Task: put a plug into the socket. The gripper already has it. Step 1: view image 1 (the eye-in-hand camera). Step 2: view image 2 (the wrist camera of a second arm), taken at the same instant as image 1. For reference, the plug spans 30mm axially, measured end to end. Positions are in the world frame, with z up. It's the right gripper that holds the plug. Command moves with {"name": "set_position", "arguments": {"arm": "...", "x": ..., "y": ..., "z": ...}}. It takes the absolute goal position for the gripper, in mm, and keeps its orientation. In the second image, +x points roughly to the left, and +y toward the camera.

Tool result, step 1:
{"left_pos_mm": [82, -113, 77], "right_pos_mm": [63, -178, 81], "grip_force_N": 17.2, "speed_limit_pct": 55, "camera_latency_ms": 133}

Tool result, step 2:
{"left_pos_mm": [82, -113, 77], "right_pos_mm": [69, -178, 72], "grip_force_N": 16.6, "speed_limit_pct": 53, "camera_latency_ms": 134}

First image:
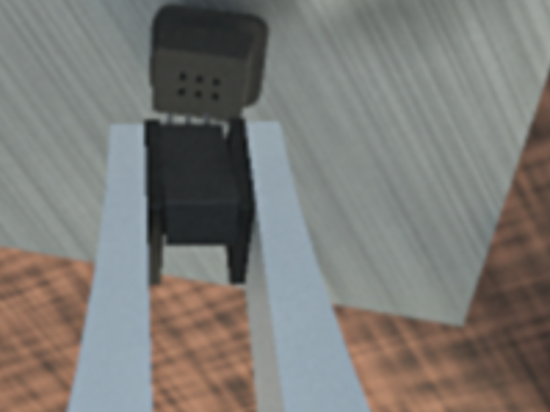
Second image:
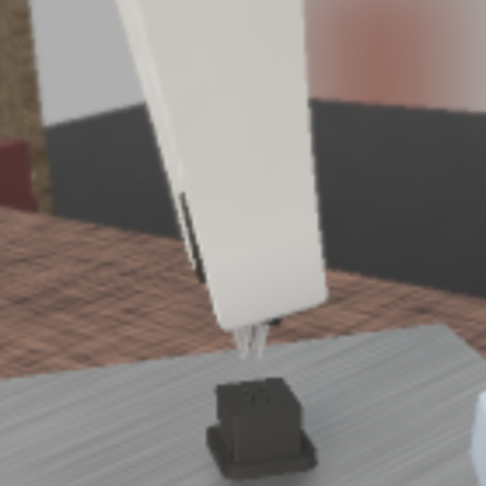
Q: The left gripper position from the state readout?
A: [82, -113, 77]
